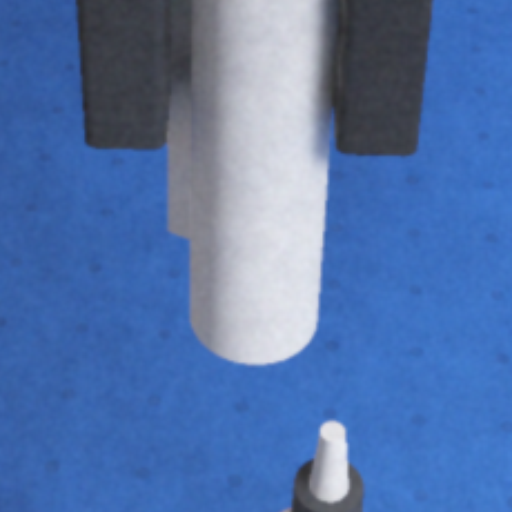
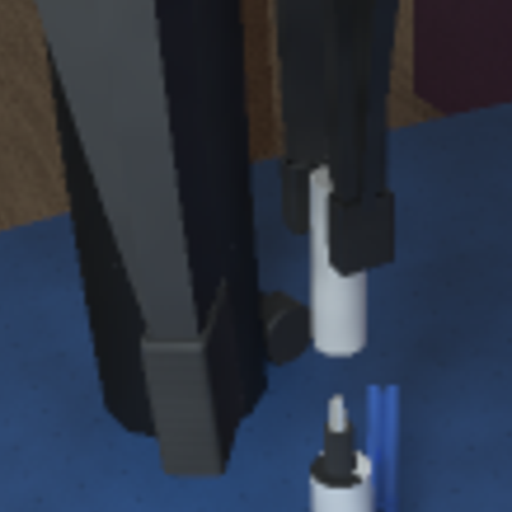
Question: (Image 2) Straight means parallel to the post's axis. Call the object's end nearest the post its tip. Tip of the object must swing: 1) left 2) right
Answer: 2

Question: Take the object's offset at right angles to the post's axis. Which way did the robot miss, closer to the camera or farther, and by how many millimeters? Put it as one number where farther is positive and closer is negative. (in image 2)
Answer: +9.6 mm

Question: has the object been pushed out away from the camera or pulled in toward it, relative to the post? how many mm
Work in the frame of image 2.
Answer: pushed out away from the camera, 9.6 mm

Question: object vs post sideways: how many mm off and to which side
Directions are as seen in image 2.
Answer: 1.2 mm, right

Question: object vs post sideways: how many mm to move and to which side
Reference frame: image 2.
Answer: 1.2 mm, left
